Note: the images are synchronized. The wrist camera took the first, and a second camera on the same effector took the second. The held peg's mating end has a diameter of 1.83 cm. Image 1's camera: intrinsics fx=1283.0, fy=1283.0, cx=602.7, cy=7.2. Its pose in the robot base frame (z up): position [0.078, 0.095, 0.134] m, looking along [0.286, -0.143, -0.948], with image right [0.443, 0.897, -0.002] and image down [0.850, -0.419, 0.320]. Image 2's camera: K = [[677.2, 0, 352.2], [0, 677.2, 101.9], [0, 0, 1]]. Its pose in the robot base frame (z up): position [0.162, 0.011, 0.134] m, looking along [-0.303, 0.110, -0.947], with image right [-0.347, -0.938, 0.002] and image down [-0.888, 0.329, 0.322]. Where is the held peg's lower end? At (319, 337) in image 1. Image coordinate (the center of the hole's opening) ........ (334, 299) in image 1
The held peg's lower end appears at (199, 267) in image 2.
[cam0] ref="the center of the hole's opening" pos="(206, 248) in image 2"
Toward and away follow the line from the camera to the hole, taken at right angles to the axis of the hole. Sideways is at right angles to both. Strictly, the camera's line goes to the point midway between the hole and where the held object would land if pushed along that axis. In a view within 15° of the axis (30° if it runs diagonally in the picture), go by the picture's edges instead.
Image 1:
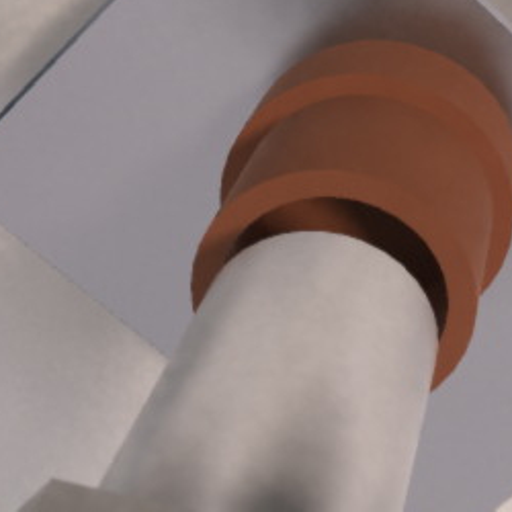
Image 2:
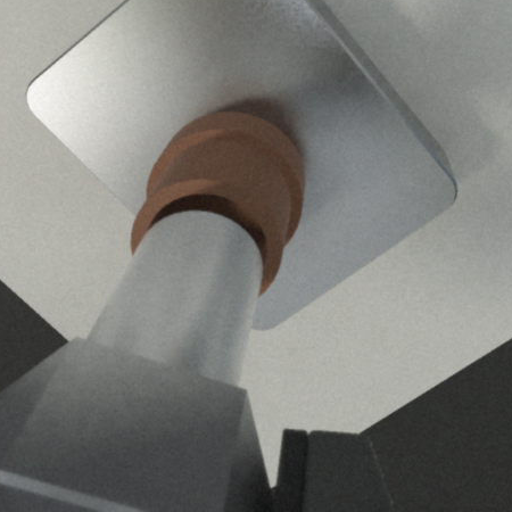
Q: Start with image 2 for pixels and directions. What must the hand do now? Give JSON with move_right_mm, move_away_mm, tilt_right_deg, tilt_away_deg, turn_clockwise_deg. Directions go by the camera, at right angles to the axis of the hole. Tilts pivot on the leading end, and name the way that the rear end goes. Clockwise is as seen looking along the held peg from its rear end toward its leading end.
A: {"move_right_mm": -0.1, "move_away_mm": 0.1, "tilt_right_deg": 0, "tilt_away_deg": 0, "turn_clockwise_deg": 0}
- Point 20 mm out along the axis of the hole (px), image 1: (273, 461)
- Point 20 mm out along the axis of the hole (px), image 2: (174, 332)
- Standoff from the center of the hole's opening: 5.3 mm
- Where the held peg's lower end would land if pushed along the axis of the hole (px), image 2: (207, 248)
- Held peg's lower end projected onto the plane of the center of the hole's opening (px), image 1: (333, 300)
